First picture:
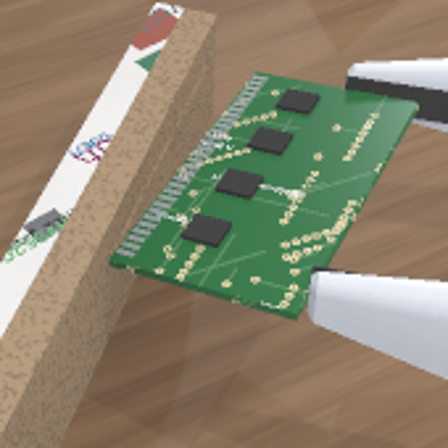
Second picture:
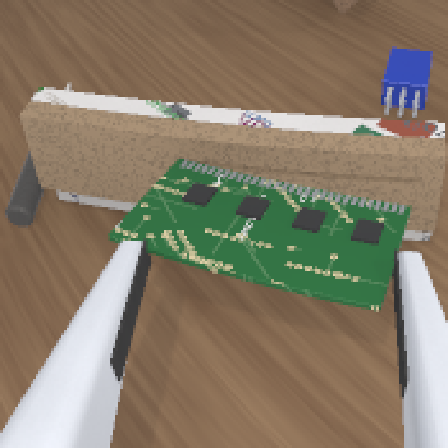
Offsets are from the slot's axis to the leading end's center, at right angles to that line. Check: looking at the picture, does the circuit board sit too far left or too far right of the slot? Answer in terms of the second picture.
Too far left
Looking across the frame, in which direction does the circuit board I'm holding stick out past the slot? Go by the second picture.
To the left.
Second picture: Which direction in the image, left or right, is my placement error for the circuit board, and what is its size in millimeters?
Left, 1.8 mm
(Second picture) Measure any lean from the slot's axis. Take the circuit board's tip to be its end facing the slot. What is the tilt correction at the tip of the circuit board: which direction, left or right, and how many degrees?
Left, 11°
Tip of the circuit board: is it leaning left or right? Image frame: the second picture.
Right.
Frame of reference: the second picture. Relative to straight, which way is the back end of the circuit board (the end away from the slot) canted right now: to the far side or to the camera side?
Camera side
